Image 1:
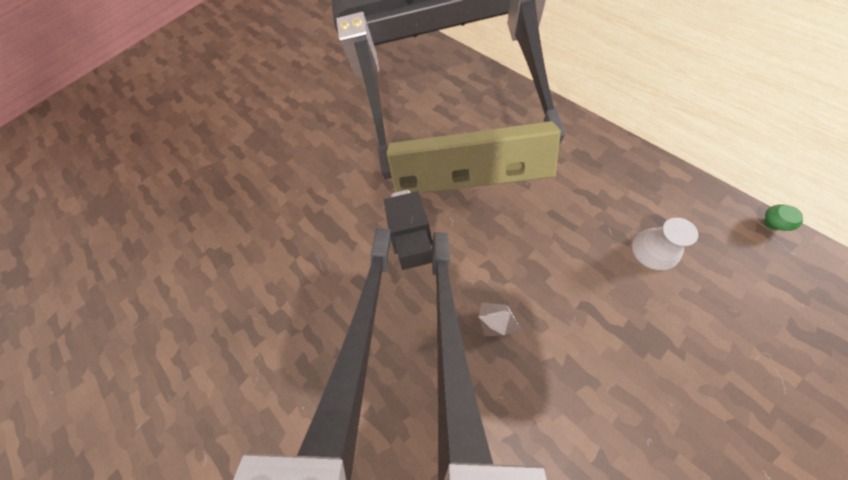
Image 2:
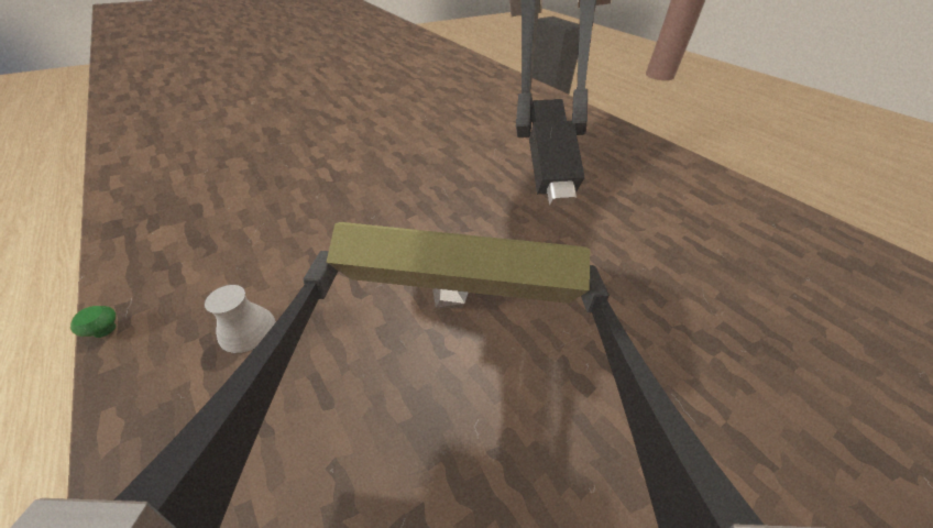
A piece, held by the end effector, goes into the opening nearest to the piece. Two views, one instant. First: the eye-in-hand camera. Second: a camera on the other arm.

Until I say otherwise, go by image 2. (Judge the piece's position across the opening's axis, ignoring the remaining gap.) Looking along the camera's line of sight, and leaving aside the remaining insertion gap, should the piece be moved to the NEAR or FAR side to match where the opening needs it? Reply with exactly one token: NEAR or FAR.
FAR

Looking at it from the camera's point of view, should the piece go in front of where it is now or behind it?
behind

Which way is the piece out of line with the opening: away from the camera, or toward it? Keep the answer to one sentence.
It is out of line toward the camera.

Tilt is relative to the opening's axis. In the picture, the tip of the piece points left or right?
right

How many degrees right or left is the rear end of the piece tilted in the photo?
10.9° left.

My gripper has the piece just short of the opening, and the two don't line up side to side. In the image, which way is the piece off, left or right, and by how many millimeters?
Right, 2.5 mm

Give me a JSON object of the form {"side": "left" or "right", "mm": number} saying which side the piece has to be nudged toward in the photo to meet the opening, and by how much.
{"side": "left", "mm": 2.5}

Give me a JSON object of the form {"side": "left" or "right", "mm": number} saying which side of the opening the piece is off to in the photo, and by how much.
{"side": "right", "mm": 2.5}
